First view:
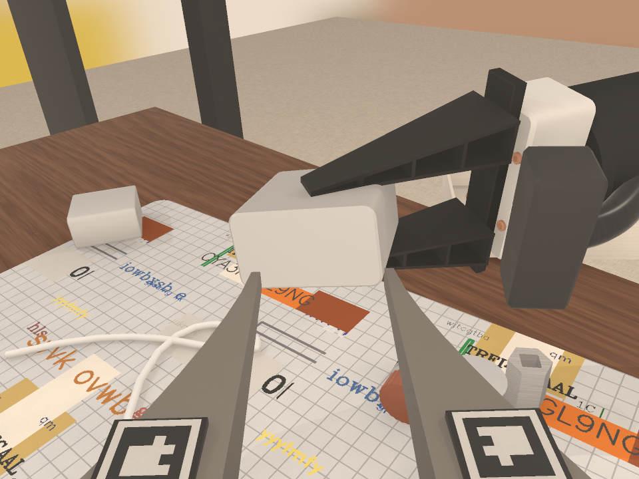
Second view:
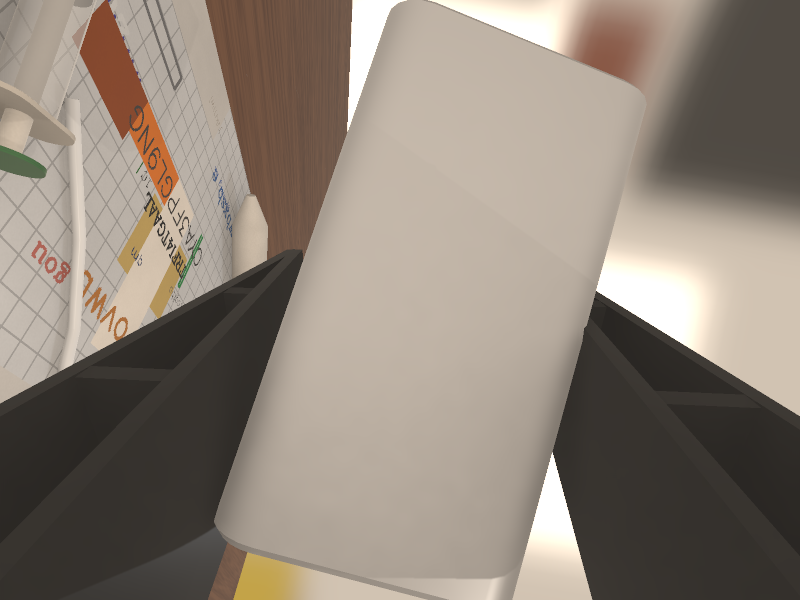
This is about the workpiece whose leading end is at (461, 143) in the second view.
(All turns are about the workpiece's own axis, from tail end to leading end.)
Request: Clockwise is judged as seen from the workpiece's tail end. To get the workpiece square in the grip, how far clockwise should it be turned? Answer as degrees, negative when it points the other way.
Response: -10
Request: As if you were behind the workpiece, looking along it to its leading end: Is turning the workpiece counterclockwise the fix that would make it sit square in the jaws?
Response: Yes
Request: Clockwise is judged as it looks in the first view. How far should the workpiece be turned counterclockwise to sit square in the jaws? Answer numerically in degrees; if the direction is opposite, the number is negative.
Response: -10
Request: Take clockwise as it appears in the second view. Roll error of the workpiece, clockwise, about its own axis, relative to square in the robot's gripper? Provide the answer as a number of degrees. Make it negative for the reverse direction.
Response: 10
